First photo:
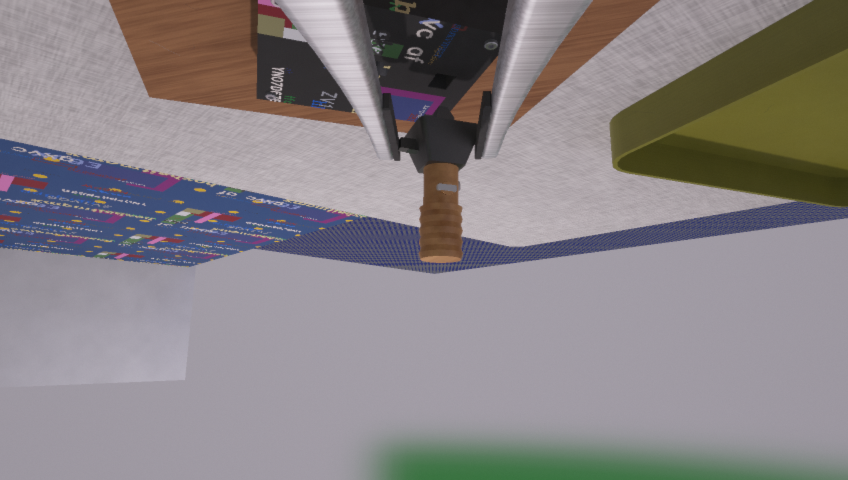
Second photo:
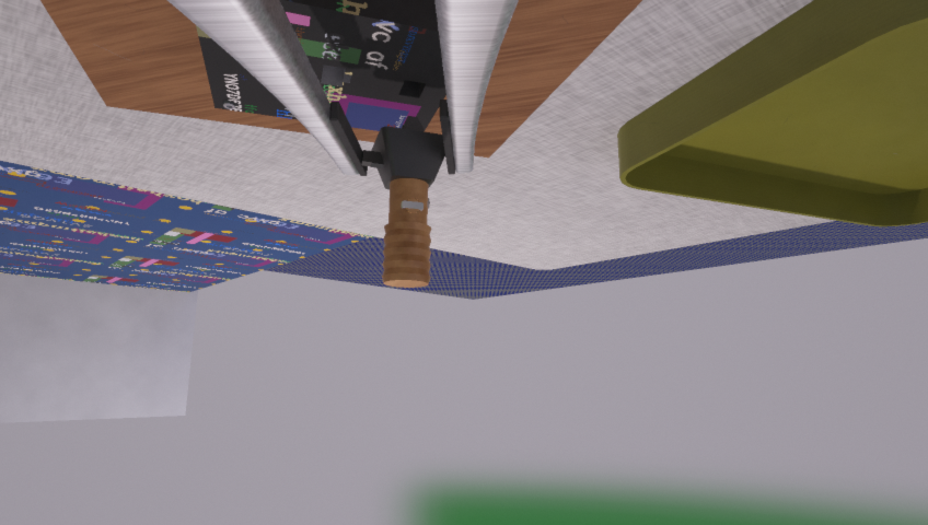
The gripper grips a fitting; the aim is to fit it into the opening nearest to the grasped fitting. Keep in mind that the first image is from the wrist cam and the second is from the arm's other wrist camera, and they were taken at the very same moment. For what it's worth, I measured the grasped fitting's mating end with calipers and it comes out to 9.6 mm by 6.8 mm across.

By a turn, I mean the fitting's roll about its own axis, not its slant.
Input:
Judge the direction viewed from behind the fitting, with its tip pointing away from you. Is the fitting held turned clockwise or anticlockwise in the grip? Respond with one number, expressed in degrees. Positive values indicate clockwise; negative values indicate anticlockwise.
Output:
20
